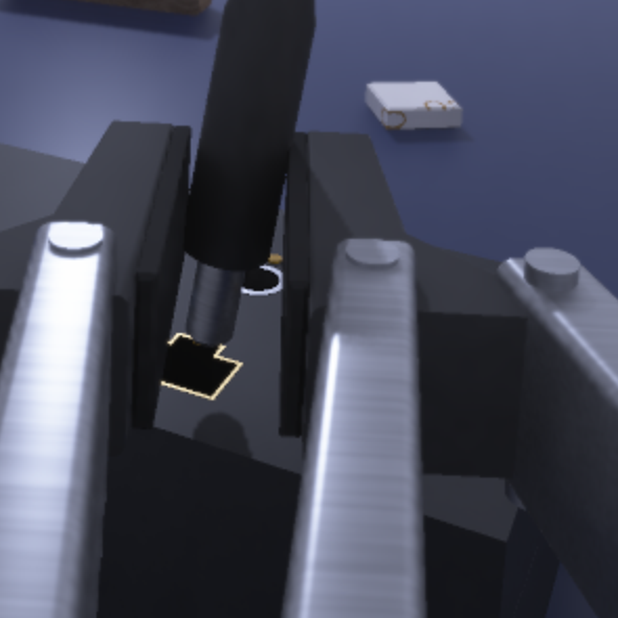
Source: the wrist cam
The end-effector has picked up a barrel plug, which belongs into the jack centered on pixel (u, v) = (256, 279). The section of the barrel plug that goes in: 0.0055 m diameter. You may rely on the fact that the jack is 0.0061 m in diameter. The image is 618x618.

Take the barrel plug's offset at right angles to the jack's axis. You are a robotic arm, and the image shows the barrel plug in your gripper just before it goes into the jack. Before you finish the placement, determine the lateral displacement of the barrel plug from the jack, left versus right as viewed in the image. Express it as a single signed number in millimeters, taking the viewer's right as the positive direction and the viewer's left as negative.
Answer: -5.6 mm
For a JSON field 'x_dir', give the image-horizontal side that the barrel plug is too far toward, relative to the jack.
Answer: left
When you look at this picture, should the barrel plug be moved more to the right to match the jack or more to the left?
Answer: right
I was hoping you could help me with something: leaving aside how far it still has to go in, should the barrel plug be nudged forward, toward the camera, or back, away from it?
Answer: back
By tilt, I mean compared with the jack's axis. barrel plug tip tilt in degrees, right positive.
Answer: -8
